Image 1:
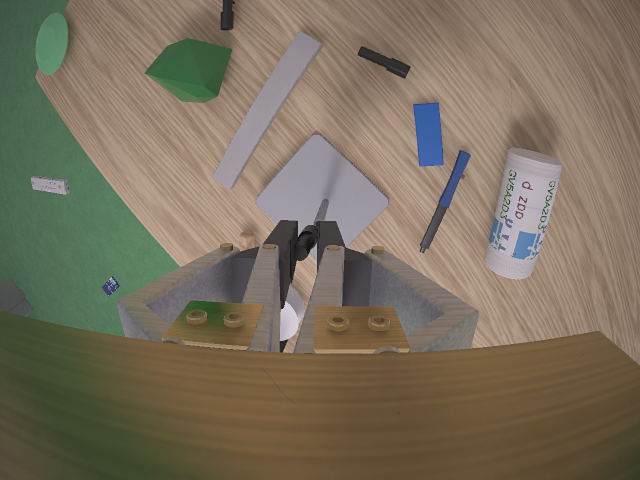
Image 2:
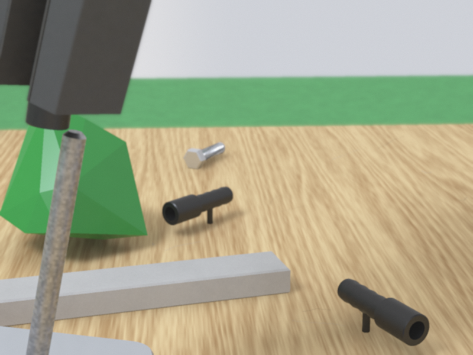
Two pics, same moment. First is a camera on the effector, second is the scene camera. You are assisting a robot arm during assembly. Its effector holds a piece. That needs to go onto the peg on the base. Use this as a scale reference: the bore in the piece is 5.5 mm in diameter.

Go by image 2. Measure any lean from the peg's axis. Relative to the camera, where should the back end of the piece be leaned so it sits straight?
Toward the camera
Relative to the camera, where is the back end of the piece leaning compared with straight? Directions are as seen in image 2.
Away from the camera
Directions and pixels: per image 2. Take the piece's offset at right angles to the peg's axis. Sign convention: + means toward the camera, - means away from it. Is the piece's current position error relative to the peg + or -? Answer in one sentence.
The error is +.
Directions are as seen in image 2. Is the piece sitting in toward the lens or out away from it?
in
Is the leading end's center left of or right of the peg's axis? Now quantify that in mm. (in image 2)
6.1 mm left
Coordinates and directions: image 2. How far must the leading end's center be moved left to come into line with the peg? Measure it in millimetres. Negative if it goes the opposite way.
-6.1
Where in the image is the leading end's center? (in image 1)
(311, 233)
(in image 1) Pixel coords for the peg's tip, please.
(318, 224)
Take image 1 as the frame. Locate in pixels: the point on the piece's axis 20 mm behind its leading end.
(304, 244)
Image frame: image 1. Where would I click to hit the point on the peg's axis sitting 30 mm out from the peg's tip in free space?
(312, 240)
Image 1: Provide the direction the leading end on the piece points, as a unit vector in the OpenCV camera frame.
[0.12, -0.27, 0.95]
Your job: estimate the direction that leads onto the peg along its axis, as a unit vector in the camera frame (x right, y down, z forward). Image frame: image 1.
[0.07, -0.29, 0.96]
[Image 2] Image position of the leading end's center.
(47, 125)
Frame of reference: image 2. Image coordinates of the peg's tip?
(75, 131)
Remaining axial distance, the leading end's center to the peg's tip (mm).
0.4 mm
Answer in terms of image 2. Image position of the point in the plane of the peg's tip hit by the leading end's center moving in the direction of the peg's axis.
(46, 127)
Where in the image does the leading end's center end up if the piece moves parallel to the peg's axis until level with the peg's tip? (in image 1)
(311, 233)
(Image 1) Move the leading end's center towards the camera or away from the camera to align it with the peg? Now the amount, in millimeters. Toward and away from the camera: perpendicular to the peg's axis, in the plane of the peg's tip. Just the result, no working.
5.9 mm towards
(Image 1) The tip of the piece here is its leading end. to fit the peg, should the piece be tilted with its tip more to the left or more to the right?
left
